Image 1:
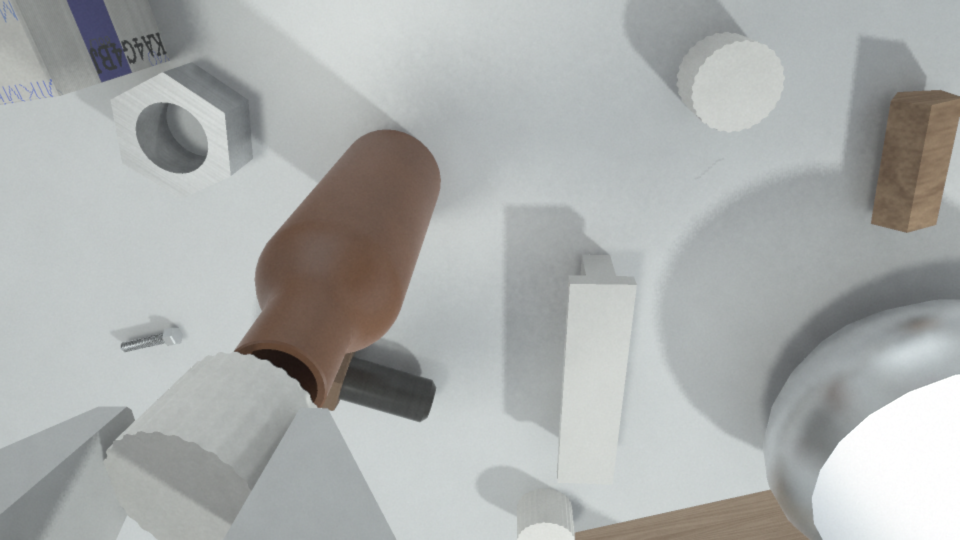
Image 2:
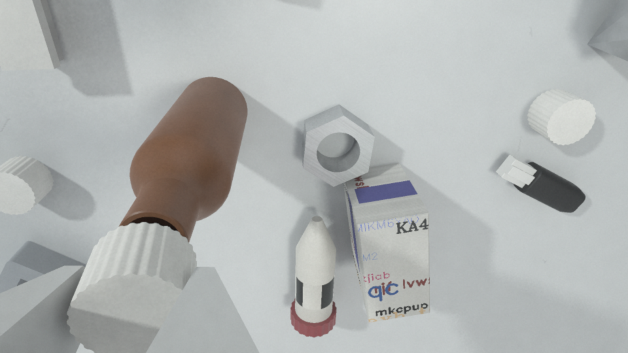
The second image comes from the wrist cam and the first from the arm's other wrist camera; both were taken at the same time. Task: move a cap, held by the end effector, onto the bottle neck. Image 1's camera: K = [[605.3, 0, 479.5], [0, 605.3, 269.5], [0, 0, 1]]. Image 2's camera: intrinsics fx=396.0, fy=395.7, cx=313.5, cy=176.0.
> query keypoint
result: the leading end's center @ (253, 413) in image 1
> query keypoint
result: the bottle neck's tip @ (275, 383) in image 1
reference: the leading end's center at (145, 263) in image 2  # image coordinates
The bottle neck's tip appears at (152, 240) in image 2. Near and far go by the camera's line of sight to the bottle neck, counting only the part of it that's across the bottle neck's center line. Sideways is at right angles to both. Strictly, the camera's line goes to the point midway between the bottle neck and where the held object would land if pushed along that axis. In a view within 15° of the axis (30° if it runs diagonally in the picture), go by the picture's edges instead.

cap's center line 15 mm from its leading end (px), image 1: (193, 487)
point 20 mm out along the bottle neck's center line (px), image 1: (224, 474)
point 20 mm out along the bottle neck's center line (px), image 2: (125, 298)
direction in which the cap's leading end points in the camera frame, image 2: [-0.22, -0.46, 0.86]
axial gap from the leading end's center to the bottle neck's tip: 8.2 mm
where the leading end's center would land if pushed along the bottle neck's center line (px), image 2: (155, 242)
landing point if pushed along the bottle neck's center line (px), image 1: (272, 380)
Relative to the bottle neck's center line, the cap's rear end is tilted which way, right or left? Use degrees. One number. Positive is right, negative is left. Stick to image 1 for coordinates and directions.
-8
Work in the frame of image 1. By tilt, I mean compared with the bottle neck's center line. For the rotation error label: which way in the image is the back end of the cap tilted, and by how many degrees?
Left, 8°
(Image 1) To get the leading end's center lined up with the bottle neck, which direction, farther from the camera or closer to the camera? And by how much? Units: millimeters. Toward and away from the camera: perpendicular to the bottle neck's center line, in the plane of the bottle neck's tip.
farther, 0.3 mm
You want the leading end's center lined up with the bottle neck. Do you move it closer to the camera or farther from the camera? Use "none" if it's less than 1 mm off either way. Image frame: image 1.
none
